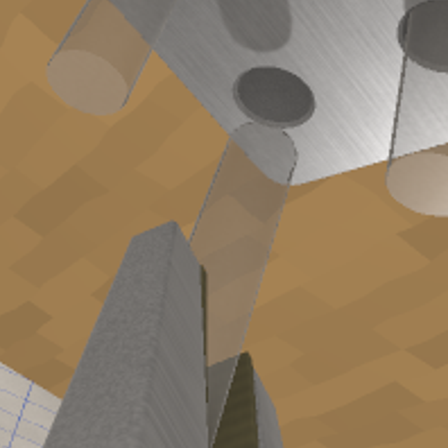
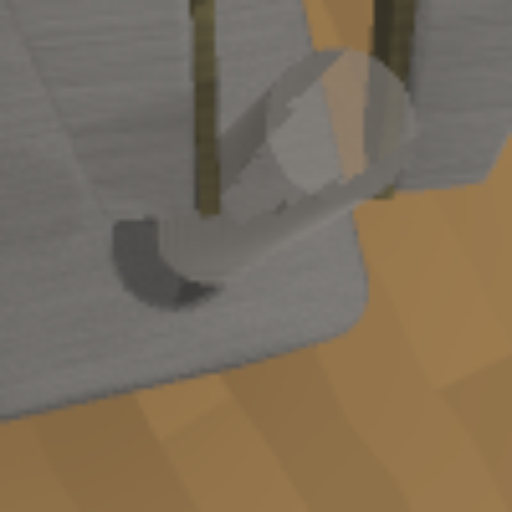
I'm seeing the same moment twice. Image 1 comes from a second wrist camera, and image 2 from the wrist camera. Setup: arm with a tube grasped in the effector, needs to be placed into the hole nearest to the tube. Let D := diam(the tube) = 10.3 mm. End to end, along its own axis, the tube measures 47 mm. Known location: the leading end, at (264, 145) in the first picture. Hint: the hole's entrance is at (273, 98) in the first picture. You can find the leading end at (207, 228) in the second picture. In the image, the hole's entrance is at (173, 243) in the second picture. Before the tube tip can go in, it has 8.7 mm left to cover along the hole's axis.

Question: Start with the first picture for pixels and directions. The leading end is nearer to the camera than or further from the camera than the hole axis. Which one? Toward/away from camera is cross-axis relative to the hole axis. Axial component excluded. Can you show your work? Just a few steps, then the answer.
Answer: The first picture: leading end at (264, 145), hole at (273, 98)
The second picture: leading end at (207, 228), hole at (173, 243)
Let g be the gap along the axis, d the offset away from the first picture's camera, and s the offset to the right in the first picture
s ≈ 0.7 mm
In the first picture it looks 6.9 mm out along the axis: 0.72 g + 0.69 d = 6.9
In the second picture it looks 0.6 mm across the axis (down is positive): 0.92 d - 0.4 s = 0.6
Solving: g = 8.7 mm, d = 1.0 mm
=> further
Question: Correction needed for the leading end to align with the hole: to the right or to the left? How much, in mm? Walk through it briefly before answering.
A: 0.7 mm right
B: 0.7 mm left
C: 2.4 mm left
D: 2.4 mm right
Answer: Leading end at (264, 145), hole at (273, 98)
Gap along the axis ≈ 8.7 mm
Pushed straight in, it lands at (276, 103)
Its miss has a component of 4.8 px to the right
Scale that way ≈ 6.62 px/mm
Offset = 4.8 / 6.62 = 0.7 mm
=> B
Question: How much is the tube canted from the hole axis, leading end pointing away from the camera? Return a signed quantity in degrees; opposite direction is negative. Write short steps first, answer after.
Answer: If it were straight, the tube would be seen about 49° from end-on
It's seen about 47° from end-on
Its back end leans 49 - 47 = 2° nearer to the camera, so its leading end points further from the camera
=> 2
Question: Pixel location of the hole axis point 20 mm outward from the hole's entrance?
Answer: (241, 201)
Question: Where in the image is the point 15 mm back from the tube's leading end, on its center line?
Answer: (236, 225)
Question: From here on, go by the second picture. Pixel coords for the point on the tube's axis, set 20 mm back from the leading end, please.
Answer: (255, 191)
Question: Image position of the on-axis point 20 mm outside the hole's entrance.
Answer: (226, 209)
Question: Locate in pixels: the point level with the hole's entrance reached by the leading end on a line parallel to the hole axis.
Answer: (185, 242)
